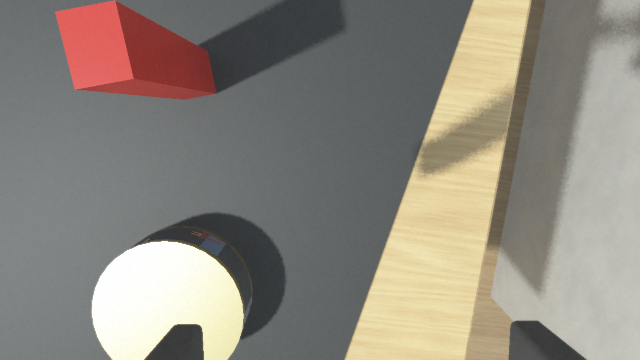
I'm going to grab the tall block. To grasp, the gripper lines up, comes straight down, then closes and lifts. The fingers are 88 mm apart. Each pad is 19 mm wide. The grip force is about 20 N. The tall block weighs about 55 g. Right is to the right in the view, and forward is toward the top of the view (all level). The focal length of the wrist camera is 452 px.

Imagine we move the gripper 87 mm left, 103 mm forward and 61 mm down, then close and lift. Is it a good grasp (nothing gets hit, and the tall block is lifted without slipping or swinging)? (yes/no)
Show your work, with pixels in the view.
Open fingertips: [10, 23] and [237, 21]
Their height above the table: 92 mm
Way in: clear.
The fingers overlap it by 30 mm from their tips.
Width at the pads: 20 mm
Once gripped, the pads press on it about 5° from head-on.
Weight: about 55 g
Center of mass: [159, 65], 10 mm horizontally from the middle of where it's gripped
The pads can hold that.
Answer: yes

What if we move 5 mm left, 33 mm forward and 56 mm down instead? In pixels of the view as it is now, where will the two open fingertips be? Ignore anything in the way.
[224, 203] and [443, 201]

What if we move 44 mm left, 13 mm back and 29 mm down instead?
[101, 345] and [348, 343]

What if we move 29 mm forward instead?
[200, 259] and [515, 255]

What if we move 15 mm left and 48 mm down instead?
[196, 290] and [420, 287]
